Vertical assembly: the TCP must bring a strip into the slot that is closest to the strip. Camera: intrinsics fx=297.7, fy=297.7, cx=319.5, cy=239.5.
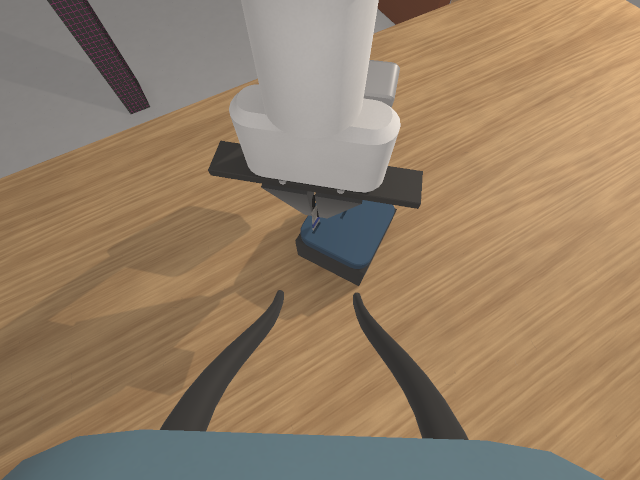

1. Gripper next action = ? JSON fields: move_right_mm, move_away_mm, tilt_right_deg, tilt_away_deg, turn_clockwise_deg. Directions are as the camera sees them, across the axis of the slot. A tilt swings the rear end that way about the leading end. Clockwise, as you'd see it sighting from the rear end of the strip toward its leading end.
{"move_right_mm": 0.0, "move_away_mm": 0.1, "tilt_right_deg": 0, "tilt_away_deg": 0, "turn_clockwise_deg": 0}
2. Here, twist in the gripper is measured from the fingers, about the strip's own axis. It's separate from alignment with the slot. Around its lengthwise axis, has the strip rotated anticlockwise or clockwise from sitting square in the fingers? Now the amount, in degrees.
18° clockwise
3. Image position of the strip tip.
(316, 225)
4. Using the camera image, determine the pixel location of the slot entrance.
(316, 227)
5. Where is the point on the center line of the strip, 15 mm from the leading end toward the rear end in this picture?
(315, 216)
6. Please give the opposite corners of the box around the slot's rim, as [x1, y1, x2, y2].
[311, 221, 320, 233]
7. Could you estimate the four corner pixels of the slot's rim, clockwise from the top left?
(318, 221), (320, 222), (313, 233), (311, 232)
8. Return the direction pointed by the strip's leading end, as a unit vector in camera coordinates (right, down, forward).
[0.00, 0.41, 0.91]
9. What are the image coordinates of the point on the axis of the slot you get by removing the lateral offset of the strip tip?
(316, 225)
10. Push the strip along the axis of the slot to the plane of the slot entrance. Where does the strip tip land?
(316, 227)
